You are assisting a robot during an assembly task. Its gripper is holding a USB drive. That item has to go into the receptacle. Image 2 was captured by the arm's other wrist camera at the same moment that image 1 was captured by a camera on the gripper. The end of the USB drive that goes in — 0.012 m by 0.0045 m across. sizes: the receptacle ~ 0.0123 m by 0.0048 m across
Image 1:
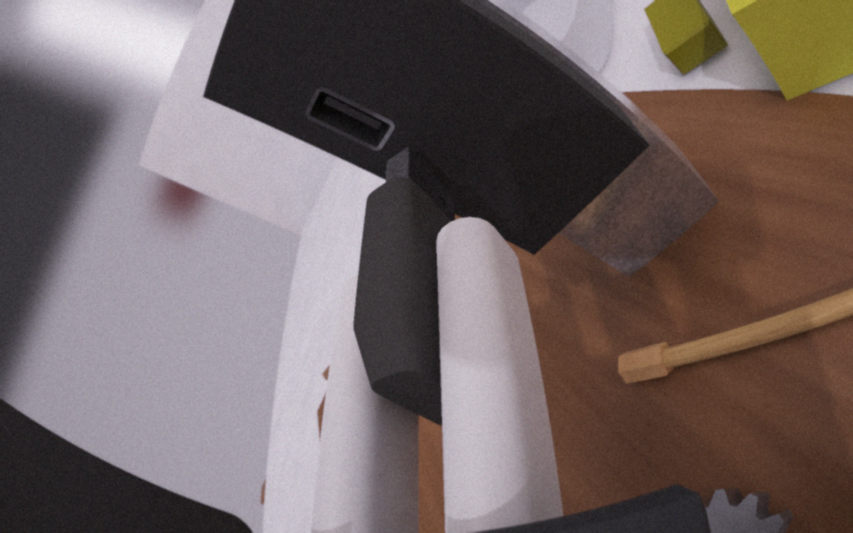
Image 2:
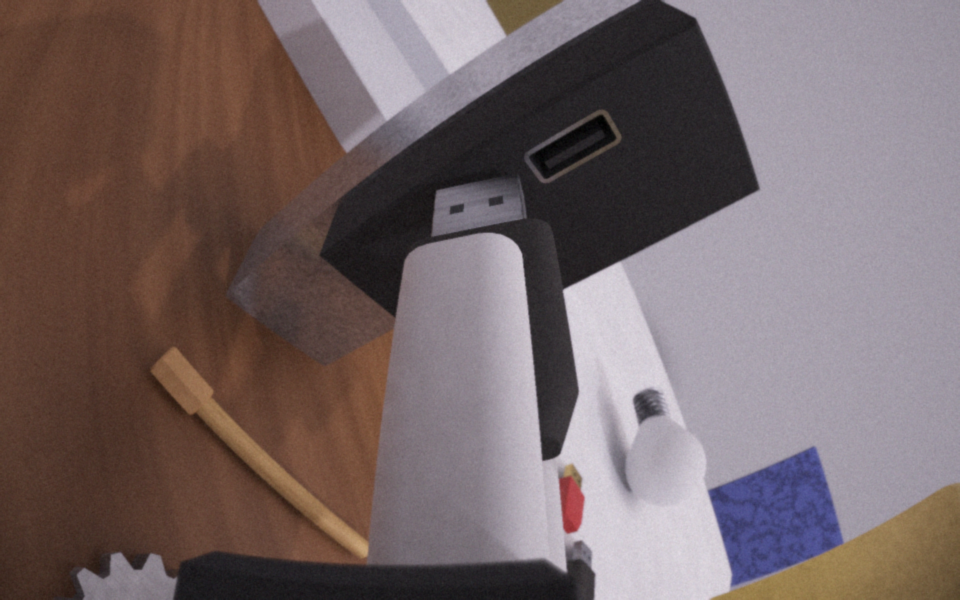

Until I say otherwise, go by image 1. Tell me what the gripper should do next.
Swing the USB drive's tail end 2.8° left, pivoting on its leading end. Twist it 22.0° counterclockwise, as seen from its tail end. Shift the USB drive 12.8 mm left and 7.1 mm towards the camera. Then push it straight in.
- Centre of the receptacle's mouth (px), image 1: (349, 119)
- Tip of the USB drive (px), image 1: (420, 178)
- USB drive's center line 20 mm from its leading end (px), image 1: (424, 265)
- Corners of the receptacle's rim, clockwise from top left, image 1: (320, 90), (391, 125), (377, 147), (308, 115)
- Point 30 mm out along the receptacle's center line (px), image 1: (303, 254)
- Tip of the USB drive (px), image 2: (480, 193)
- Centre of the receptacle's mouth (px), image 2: (572, 147)
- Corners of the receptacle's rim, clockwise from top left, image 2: (527, 156), (602, 112), (617, 139), (545, 180)
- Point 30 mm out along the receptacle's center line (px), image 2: (626, 295)
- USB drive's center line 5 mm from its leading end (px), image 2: (480, 214)
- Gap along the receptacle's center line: 2.4 mm
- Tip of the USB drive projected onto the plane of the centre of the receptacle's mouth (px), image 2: (479, 185)
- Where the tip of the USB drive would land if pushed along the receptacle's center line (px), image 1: (420, 170)
